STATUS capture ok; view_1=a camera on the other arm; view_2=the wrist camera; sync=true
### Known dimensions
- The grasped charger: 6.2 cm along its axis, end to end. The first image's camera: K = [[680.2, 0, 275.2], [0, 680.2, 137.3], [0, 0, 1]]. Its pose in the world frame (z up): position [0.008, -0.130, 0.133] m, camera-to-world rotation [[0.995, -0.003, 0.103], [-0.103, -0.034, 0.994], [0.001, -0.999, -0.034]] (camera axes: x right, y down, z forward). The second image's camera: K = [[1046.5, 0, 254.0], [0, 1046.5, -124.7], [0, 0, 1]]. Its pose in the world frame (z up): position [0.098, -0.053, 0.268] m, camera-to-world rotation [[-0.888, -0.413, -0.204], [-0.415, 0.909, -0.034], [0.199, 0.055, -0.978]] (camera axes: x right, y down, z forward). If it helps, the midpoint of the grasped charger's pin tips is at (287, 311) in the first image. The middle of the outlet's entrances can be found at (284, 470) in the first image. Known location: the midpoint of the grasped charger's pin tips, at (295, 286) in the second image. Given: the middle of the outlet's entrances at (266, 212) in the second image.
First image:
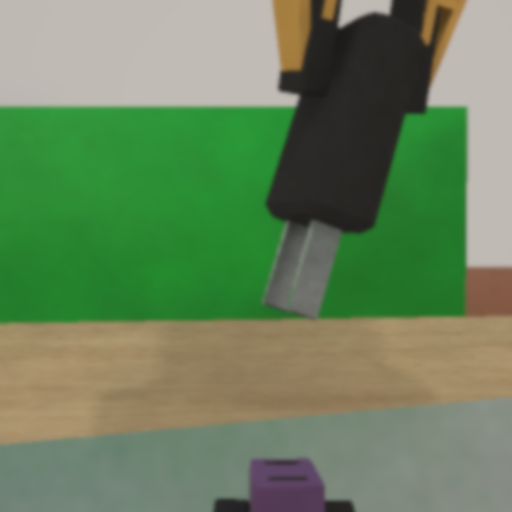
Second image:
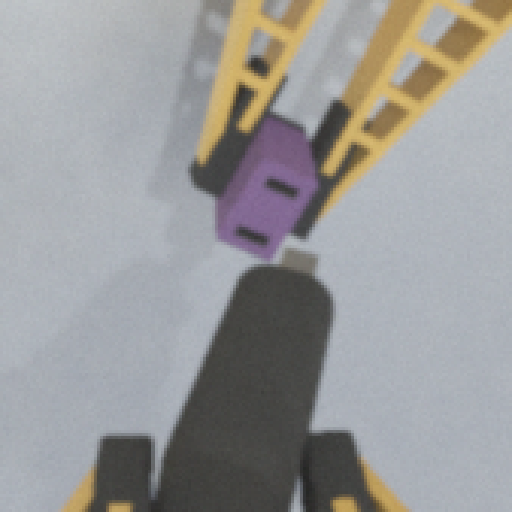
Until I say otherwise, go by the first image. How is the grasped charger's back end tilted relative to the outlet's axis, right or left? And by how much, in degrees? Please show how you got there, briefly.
Tip at (287, 311)
50 mm back along its center line: (355, 85)
If it were straight, that would be at (287, 73)
The difference has a component of 67.6 px right
At about 4.61 px/mm, that's 67.6 / 4.61 = 14.7 mm
Its back end leans asin(14.7 / 50) = 17° that way, so its tip points left
Answer: Right, 17 degrees

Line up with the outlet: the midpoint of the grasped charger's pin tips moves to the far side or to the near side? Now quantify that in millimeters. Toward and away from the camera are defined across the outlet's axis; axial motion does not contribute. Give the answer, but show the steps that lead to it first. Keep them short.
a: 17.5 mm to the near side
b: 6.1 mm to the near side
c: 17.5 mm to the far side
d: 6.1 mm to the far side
The first image: tip at (287, 311), outlet at (284, 470)
The second image: tip at (295, 286), outlet at (266, 212)
Let g be the gap along the axis, d the offset away from the first image's camera, and s the offset to the right in the first image
s ≈ 0.5 mm
In the first image it looks 28.5 mm out along the axis: 0.97 g + 0.22 d = 28.5
In the second image it looks 3.5 mm across the axis (right is positive): -0.64 d - 0.77 s = 3.5
Solving: g = 30.8 mm, d = -6.1 mm
Answer: d

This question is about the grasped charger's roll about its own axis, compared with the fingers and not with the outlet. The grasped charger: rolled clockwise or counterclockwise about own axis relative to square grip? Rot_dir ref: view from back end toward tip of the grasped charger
Clockwise

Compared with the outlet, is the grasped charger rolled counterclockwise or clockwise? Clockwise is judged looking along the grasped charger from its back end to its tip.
Counterclockwise

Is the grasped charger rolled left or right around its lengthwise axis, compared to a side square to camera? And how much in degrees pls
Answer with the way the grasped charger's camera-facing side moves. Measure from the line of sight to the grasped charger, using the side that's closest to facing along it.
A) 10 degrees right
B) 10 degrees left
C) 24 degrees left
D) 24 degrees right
D

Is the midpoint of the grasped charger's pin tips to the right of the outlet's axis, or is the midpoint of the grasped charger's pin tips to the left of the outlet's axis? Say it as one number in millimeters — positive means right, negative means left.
+0.5

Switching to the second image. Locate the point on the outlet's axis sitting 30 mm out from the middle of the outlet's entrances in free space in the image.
(278, 310)

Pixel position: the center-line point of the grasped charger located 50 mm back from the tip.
(231, 484)

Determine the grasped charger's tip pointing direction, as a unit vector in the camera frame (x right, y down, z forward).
[0.20, -0.13, 0.97]

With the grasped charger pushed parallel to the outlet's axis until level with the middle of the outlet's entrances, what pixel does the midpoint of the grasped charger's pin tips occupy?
(281, 189)

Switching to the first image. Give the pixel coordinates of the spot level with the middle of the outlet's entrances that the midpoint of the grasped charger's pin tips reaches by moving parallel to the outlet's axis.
(287, 478)

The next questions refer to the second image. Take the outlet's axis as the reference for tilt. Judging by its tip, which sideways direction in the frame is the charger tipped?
Right

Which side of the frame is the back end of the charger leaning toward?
Left
